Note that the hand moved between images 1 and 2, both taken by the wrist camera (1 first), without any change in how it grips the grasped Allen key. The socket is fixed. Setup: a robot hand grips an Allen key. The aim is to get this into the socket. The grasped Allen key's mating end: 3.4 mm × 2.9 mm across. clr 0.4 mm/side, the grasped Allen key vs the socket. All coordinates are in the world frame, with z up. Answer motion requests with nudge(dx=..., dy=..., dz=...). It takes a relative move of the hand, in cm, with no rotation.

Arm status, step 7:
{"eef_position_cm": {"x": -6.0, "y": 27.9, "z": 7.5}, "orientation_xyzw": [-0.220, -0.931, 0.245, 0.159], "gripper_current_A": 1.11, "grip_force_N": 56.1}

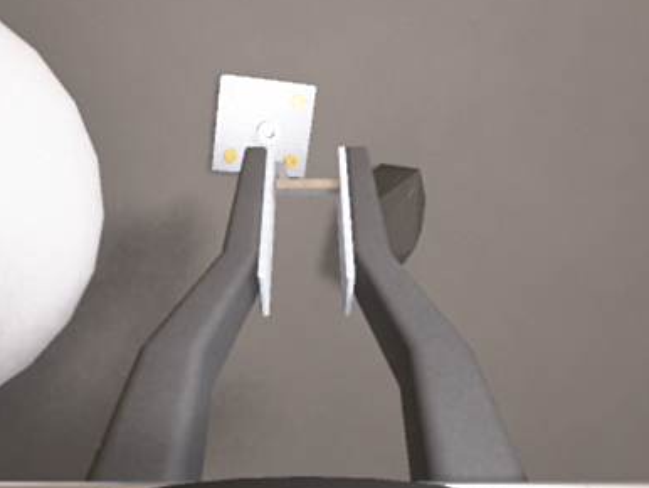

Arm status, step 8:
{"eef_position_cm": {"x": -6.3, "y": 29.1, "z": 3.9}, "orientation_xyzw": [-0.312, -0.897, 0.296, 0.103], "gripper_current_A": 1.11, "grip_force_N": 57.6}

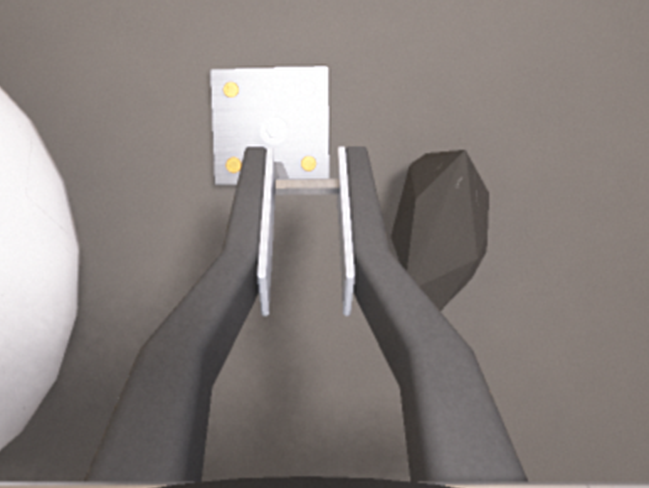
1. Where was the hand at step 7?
{"x": -6.0, "y": 27.9, "z": 7.5}
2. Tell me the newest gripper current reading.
1.11 A
